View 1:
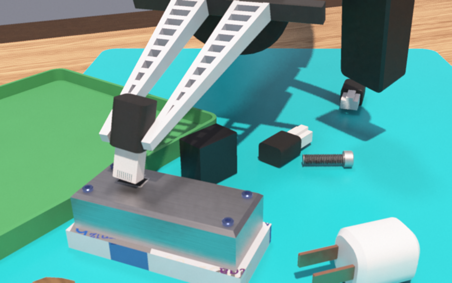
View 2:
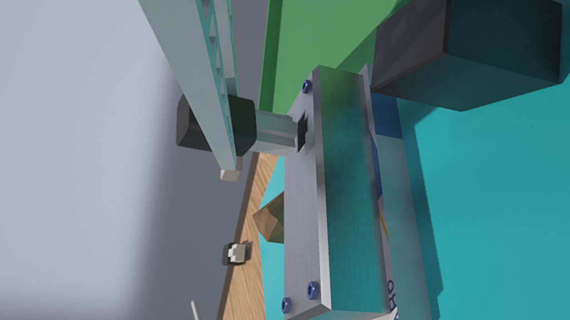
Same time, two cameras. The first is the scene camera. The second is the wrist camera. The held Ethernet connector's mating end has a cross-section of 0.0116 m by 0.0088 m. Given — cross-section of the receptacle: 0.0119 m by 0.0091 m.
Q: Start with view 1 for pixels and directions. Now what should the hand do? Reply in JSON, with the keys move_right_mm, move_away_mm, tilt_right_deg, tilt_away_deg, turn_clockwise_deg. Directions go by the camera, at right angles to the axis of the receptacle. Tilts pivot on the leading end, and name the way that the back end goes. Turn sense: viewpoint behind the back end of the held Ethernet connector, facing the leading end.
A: {"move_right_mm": 1.8, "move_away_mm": 2.9, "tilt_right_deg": -11, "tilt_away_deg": -5, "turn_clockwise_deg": 0}
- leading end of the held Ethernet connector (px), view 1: (128, 178)
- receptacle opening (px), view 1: (132, 180)
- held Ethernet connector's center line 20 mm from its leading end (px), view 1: (132, 135)
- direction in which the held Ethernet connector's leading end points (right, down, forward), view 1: [-0.15, 0.93, 0.33]
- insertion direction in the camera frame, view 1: [0.01, 0.89, 0.45]
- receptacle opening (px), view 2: (301, 132)
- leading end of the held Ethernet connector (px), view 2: (289, 137)
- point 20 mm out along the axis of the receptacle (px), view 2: (241, 121)
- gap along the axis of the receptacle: 0.003 m
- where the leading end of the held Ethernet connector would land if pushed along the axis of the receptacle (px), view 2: (297, 138)
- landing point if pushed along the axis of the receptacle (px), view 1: (128, 184)
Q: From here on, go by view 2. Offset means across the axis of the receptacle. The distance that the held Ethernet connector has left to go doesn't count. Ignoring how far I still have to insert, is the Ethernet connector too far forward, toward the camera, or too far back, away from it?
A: It's too far back.
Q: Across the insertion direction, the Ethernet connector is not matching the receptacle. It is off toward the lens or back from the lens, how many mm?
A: Back from the lens, 3 mm.
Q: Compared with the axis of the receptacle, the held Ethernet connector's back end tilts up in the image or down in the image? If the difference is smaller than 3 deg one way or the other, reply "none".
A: none
